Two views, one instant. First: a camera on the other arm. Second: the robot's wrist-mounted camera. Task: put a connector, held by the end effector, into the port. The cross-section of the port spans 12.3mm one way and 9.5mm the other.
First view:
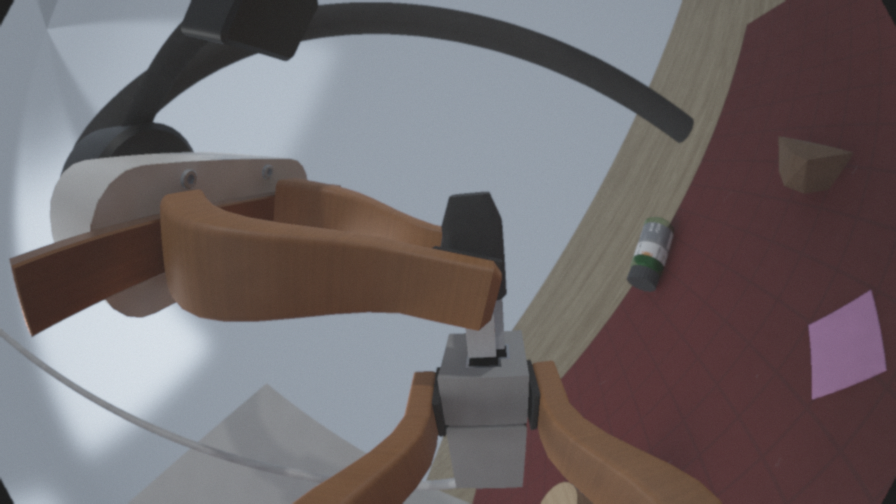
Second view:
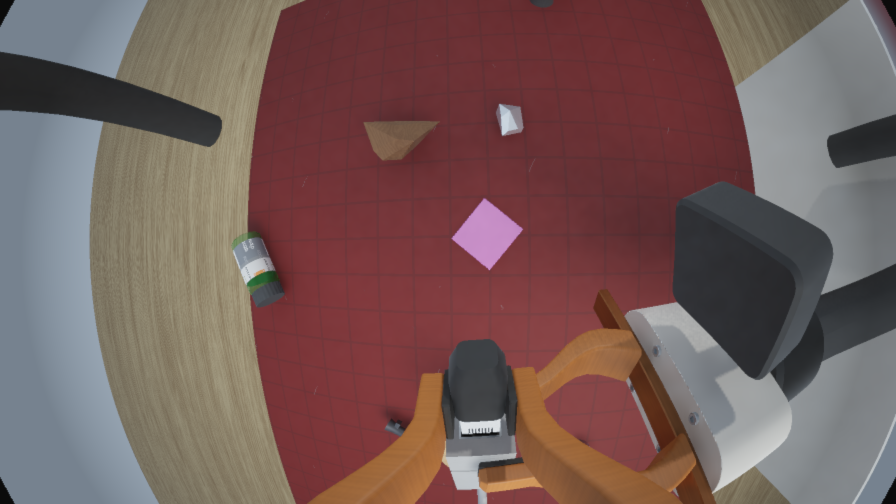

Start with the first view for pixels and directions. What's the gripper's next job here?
It's lined up and straight, so slide it straight in.
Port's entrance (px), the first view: x=484, y=352
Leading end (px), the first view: x=482, y=345
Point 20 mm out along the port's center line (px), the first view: x=478, y=280
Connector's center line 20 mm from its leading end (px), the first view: x=477, y=271
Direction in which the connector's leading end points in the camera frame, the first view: [0.11, 0.96, 0.24]
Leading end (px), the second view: x=480, y=424
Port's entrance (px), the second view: x=479, y=426
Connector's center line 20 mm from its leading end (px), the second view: x=478, y=393
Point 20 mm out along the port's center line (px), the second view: x=478, y=397
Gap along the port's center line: 2.4 mm
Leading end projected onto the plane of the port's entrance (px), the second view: x=480, y=426
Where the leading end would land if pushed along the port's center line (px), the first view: x=483, y=352
